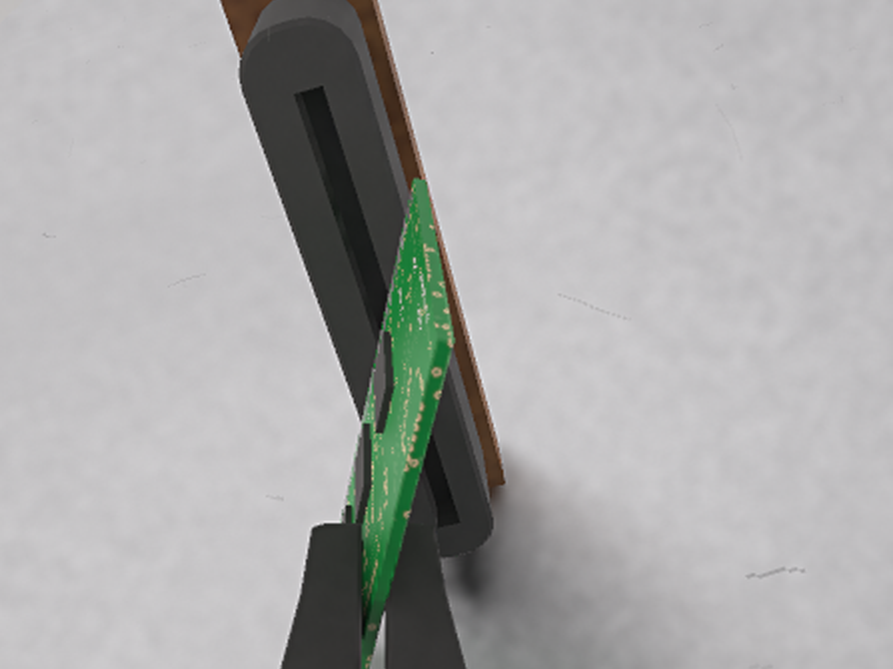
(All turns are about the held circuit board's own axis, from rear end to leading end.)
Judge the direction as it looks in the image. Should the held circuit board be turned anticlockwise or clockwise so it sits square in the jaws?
Anticlockwise
